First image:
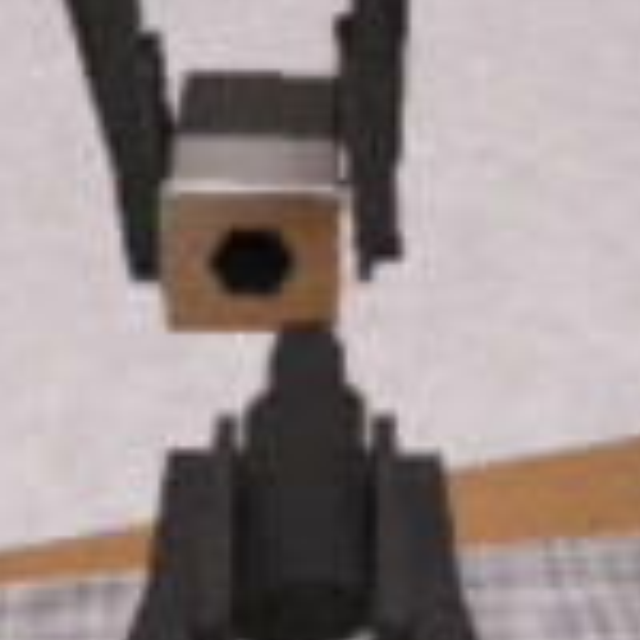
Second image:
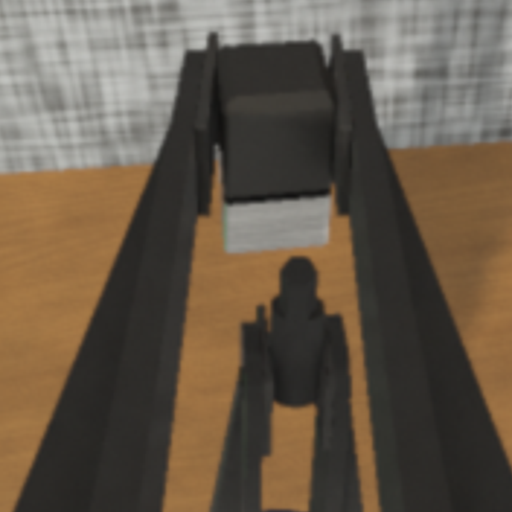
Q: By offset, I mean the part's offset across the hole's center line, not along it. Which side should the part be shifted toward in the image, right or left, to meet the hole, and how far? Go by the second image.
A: Left, 3.9 mm
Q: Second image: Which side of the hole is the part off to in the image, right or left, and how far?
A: Right, 3.9 mm
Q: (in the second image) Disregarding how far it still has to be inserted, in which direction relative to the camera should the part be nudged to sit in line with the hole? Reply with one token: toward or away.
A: toward
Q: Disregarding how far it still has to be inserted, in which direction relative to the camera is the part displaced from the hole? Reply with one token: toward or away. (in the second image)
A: away
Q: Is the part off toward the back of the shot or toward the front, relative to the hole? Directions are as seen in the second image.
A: Toward the back
